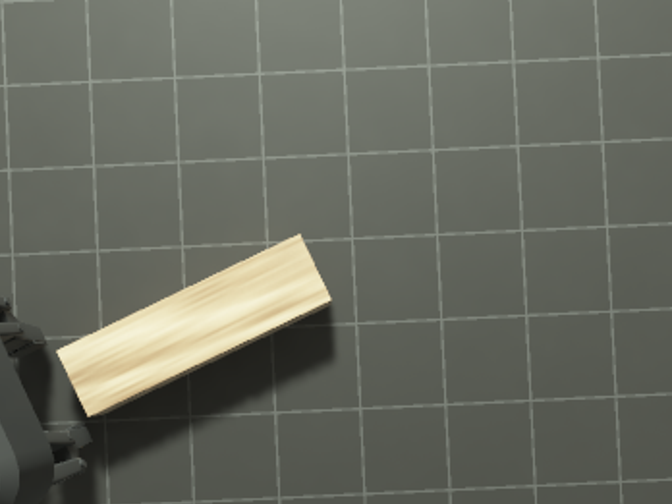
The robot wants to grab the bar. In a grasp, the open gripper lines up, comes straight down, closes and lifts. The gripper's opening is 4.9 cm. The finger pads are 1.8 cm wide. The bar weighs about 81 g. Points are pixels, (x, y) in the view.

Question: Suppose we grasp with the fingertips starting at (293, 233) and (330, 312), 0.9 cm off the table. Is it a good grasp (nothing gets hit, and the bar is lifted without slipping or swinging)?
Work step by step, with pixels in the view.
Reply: Way in: clear.
The fingers overlap it by 1.4 cm from their tips.
Width at the pads: 3.9 cm
Once gripped, the pads press on it head-on.
Weight: about 81 g
Center of mass: (198, 326), 7.0 cm horizontally from the middle of where it's gripped
The pads can hold that.
Answer: Yes.
